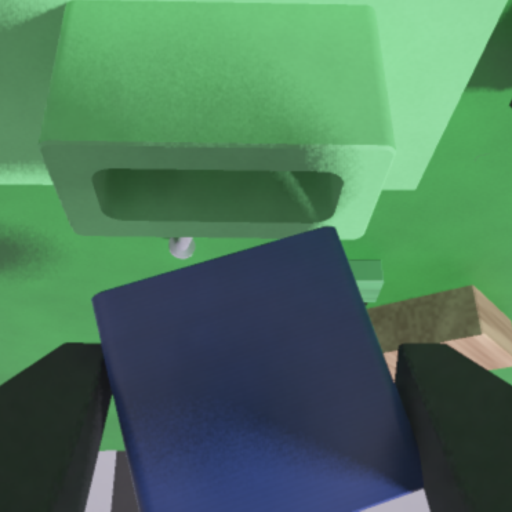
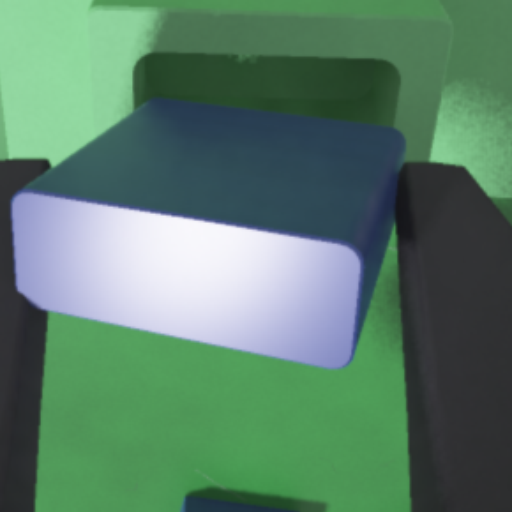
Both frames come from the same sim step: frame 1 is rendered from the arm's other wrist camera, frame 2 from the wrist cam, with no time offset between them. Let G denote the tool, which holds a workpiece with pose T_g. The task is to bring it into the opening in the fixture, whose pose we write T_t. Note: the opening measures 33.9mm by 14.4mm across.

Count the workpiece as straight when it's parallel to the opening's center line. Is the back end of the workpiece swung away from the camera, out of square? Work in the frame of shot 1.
Yes
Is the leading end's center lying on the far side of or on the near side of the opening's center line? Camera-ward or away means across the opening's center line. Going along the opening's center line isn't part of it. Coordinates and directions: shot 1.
Near side
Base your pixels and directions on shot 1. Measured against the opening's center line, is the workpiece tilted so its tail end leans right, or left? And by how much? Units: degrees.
Right, 18 deg
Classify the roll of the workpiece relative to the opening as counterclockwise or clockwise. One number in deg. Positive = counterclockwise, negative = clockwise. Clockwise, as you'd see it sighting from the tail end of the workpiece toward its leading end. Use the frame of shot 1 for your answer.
+1
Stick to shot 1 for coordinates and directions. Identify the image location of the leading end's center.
(216, 269)
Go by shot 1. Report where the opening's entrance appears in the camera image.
(218, 197)
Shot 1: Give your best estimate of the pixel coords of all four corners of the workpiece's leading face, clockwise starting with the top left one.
(87, 294), (337, 221), (323, 248), (104, 313)
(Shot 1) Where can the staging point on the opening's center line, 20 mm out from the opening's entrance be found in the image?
(214, 337)
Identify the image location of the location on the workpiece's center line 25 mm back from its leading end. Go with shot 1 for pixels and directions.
(277, 471)
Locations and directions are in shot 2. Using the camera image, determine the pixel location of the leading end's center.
(267, 159)
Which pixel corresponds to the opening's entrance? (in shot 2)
(264, 107)
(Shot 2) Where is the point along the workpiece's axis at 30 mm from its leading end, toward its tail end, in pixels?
(179, 273)
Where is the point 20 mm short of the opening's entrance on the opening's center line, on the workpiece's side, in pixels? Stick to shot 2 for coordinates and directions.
(271, 191)
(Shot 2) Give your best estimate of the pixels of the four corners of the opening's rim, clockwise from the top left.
(131, 51), (404, 59), (388, 159), (134, 151)
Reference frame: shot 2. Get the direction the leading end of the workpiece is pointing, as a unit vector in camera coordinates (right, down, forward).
[0.31, -0.34, 0.89]
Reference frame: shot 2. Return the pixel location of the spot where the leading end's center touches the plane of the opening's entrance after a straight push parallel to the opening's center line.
(264, 115)
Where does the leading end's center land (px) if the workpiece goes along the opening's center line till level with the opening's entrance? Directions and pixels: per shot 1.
(217, 193)
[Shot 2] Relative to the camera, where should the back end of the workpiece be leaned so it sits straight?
Away from the camera
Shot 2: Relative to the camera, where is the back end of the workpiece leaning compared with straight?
Toward the camera
